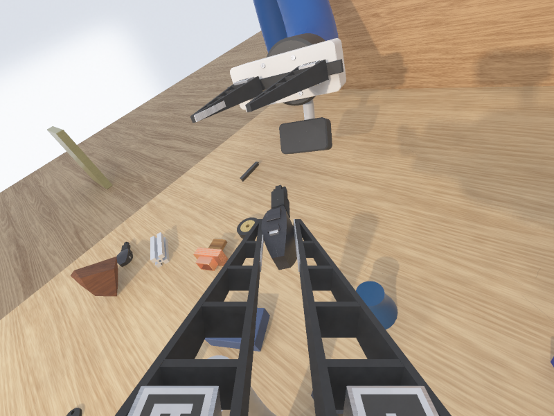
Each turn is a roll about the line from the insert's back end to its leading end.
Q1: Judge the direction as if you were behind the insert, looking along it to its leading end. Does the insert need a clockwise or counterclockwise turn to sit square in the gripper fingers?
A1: clockwise
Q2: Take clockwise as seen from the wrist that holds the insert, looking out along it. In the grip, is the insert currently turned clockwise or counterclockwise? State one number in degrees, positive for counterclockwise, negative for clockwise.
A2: +19
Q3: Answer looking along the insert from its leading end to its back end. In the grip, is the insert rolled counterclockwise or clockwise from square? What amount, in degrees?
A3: clockwise, 19°
